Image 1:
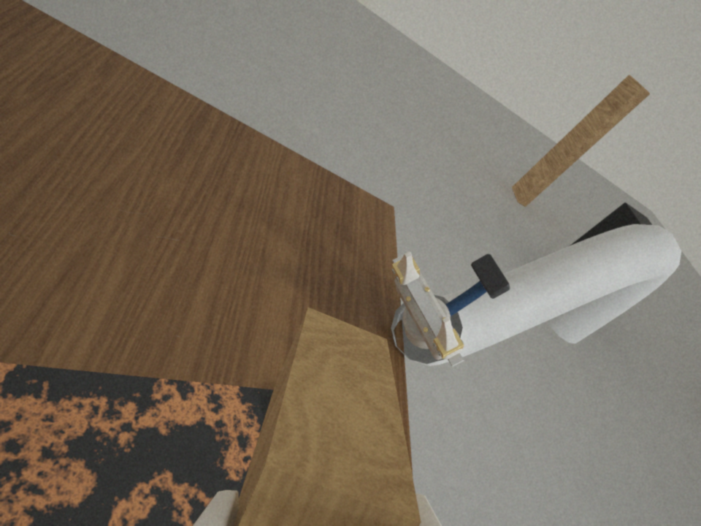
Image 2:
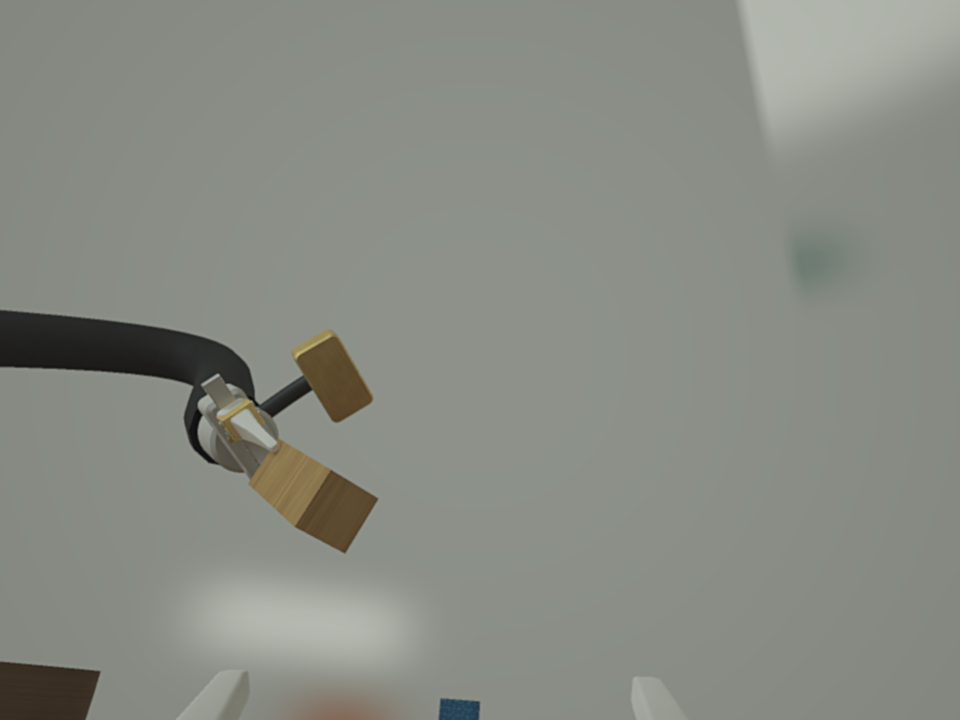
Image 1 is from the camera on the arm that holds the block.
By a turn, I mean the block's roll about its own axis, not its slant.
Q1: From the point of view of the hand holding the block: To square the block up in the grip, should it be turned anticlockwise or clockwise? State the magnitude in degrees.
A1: 22 deg anticlockwise

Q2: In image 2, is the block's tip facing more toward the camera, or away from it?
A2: Toward
